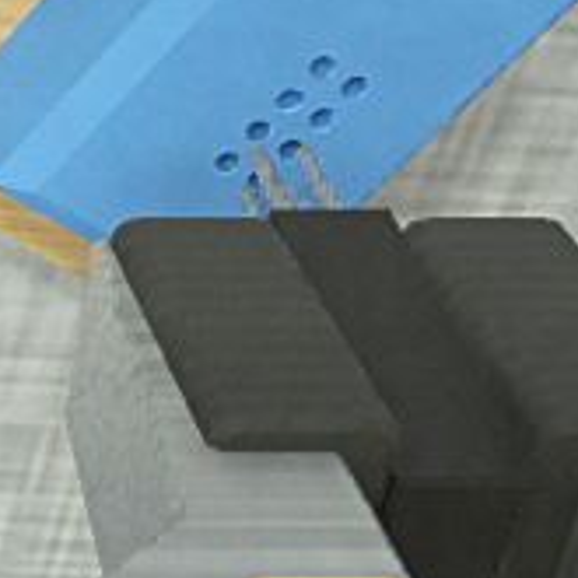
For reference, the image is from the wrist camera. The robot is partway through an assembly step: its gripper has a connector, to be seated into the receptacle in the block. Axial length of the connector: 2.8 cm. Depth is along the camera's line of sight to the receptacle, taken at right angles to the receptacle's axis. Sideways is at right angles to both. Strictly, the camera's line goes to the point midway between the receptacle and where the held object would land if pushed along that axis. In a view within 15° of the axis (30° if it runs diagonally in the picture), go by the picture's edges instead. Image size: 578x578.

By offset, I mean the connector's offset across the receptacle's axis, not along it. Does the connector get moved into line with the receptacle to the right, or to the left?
right
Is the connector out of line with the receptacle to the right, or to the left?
left
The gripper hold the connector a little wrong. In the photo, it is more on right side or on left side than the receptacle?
Left side
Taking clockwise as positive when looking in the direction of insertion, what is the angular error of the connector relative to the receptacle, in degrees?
-31°
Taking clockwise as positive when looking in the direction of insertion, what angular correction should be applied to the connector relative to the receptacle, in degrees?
31°
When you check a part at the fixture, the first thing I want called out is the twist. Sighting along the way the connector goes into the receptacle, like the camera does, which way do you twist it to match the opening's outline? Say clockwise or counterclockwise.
clockwise
